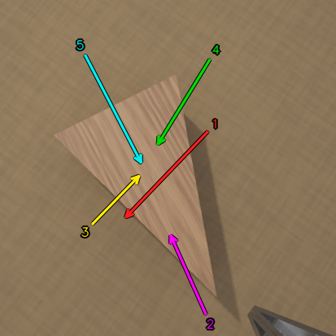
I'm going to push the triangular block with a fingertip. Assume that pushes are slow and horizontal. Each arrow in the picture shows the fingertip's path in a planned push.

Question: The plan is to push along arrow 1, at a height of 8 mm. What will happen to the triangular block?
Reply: It slides, and turns clockwise by about 30° (seen from above).
